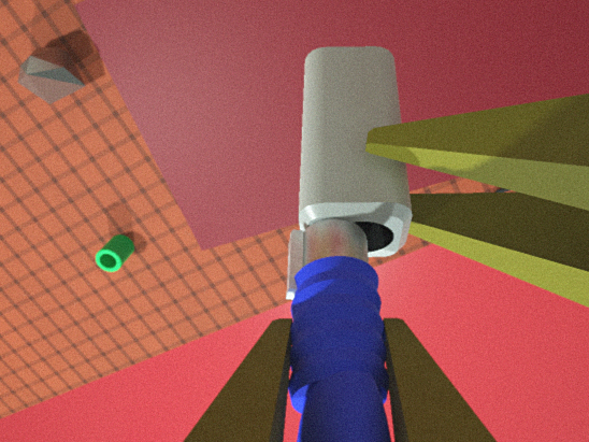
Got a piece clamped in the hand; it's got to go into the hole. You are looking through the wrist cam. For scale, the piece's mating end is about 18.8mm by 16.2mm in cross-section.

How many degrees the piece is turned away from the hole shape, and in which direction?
12° clockwise
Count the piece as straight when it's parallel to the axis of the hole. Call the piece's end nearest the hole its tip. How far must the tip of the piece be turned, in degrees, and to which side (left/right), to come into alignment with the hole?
2 degrees, right
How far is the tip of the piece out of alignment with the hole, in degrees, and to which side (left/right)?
2 degrees, left
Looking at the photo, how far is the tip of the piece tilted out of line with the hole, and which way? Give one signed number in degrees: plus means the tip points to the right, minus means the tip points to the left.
-2°
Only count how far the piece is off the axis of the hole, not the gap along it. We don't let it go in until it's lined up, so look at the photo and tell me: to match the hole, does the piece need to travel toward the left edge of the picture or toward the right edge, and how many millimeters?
Toward the right edge, 6.9 mm
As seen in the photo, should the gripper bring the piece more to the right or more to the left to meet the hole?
It should bring it more to the right.
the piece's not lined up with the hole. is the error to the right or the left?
to the left
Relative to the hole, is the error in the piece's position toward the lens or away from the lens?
Toward the lens
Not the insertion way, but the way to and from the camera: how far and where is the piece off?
2.5 mm too close to the camera
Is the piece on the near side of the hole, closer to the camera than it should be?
Yes
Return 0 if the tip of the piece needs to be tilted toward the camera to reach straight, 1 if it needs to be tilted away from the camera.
0
